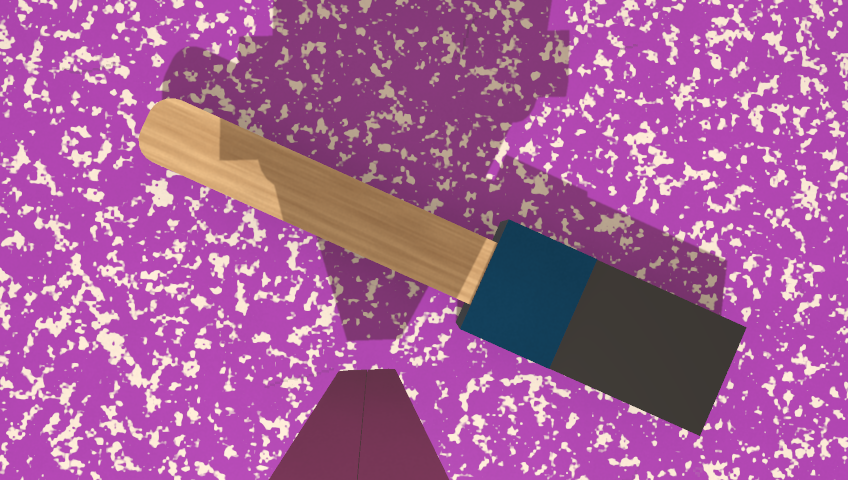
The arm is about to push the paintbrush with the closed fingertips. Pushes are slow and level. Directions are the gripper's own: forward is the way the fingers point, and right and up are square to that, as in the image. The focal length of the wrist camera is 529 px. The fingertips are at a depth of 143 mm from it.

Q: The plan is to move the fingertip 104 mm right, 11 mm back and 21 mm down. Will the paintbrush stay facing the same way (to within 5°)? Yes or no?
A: Yes

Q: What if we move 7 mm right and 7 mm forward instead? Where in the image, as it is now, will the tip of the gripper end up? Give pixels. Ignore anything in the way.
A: [395, 359]
